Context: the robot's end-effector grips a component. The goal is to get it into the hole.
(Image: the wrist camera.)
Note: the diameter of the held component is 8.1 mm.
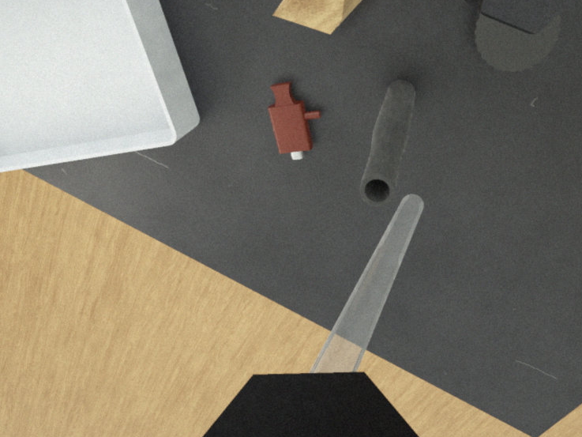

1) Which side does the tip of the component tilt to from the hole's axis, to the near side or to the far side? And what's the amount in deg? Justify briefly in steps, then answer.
Tip at [412, 204]
50 mm back along its center line: [383, 266]
If it were straight, that would be at [404, 287]
The difference has a component of 15.8 px to the near side
At about 2.99 px/mm, that's 15.8 / 2.99 = 5.3 mm
Its back end leans asin(5.3 / 50) = 6° that way, so its tip points to the far side
So: Far side, 6 degrees
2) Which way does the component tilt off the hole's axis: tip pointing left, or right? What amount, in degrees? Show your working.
Tip at [412, 204]
50 mm back along its center line: [383, 266]
If it were straight, that would be at [404, 287]
The difference has a component of 24.5 px left
At about 3.69 px/mm, that's 24.5 / 3.69 = 6.6 mm
Its back end leans asin(6.6 / 50) = 8° that way, so its tip points right
So: Right, 8 degrees
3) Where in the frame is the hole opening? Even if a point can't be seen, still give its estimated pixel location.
[377, 190]
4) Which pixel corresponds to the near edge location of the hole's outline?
[378, 179]
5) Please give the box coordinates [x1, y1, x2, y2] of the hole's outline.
[364, 179, 389, 202]
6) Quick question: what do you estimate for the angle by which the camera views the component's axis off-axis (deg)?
22 degrees
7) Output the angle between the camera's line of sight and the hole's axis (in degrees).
26 degrees
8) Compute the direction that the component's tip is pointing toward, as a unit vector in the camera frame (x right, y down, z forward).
[0.29, -0.37, 0.88]
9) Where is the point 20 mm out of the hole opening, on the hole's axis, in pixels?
[370, 216]
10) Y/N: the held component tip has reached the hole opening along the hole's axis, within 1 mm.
No
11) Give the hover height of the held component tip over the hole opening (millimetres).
6.3 mm
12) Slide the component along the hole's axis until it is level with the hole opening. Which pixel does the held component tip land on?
[413, 197]
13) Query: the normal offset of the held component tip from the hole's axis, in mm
13.7 mm
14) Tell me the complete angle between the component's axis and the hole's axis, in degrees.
10 degrees
